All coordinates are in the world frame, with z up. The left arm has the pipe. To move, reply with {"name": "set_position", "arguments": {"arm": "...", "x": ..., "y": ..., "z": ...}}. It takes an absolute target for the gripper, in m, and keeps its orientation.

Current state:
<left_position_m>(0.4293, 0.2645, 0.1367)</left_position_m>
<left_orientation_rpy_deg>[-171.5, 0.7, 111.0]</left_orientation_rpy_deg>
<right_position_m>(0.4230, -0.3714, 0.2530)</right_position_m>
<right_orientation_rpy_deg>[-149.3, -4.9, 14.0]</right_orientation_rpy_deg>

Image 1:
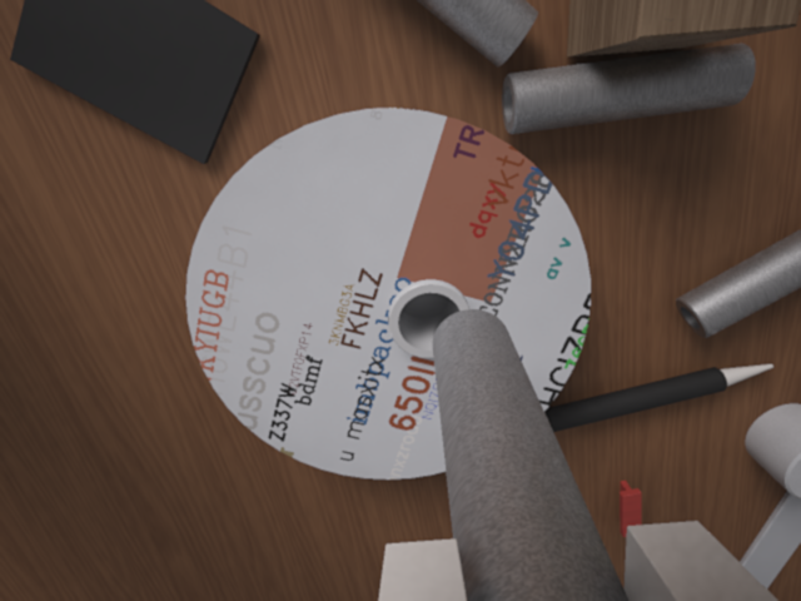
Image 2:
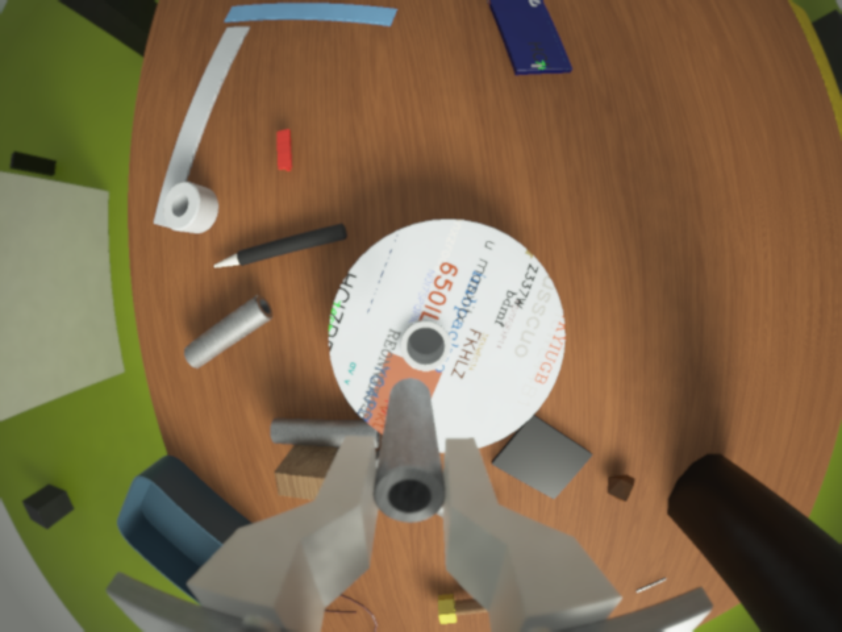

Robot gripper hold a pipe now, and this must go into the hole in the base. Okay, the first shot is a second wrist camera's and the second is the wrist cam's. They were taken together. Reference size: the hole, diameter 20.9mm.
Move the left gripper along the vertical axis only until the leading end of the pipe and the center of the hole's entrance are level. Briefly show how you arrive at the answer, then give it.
Now at (0.4293, 0.2645, 0.1367)
Move by (0.0000, 0.0000, -0.0426)
x: 0.4293 + 0.0000 = 0.4293
y: 0.2645 + 0.0000 = 0.2645
z: 0.1367 - 0.0426 = 0.0941
Answer: {"name": "set_position", "arguments": {"arm": "left", "x": 0.4293, "y": 0.2645, "z": 0.0941}}
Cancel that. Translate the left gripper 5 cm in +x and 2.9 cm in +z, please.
{"name": "set_position", "arguments": {"arm": "left", "x": 0.4793, "y": 0.2645, "z": 0.1657}}
